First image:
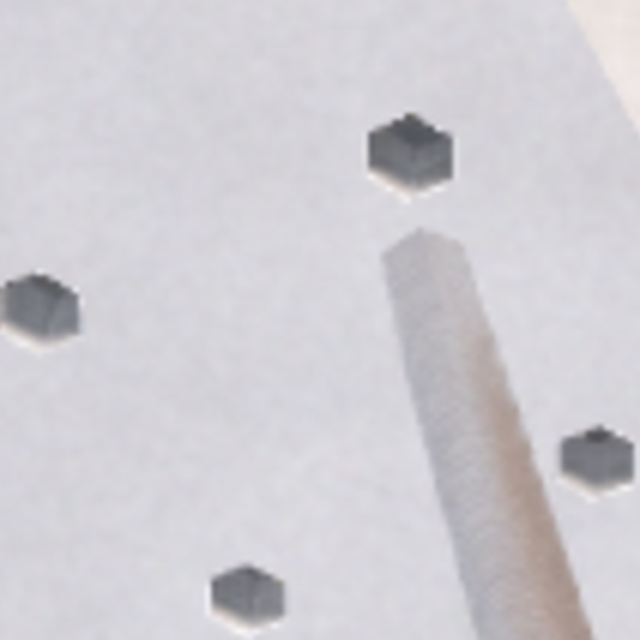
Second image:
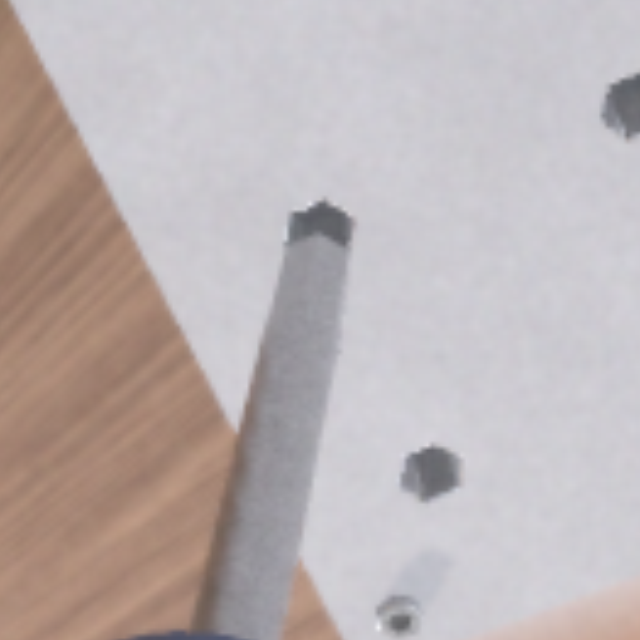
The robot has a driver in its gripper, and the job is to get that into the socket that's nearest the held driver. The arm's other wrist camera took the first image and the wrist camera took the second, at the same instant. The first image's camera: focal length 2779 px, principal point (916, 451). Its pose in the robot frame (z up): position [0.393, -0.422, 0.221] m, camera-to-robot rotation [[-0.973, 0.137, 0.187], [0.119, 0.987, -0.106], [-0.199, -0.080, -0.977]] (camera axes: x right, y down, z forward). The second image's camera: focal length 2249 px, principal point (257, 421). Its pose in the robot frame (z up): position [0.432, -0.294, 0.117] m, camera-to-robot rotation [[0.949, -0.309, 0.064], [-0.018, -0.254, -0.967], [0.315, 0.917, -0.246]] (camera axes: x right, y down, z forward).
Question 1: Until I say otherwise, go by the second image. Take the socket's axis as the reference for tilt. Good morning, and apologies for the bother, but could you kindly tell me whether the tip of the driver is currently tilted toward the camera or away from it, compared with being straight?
Away
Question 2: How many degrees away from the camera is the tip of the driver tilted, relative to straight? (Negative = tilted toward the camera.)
3°
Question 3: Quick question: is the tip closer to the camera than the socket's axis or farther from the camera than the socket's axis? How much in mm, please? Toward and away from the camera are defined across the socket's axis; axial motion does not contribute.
2.7 mm closer
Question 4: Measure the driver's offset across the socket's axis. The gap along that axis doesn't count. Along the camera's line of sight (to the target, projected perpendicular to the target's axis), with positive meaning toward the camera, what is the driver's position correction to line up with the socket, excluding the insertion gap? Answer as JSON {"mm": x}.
{"mm": -2.7}
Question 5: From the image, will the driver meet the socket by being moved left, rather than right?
No
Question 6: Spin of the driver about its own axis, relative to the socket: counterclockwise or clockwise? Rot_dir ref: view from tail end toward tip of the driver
counterclockwise
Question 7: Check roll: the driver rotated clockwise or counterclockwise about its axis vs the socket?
counterclockwise
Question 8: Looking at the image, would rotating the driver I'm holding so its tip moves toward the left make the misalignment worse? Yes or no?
No
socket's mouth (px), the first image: (410, 157)
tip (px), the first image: (423, 264)
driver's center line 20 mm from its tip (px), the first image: (477, 447)
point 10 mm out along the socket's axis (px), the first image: (398, 238)
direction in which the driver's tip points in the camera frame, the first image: [-0.29, -0.55, 0.79]
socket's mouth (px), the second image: (320, 233)
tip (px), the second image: (318, 263)
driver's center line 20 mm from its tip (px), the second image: (285, 411)
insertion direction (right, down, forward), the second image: [-0.08, -0.56, 0.82]
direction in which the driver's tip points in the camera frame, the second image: [0.13, -0.55, 0.82]
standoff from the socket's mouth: 8.8 mm
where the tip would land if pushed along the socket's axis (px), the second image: (306, 205)
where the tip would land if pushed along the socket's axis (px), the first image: (432, 193)
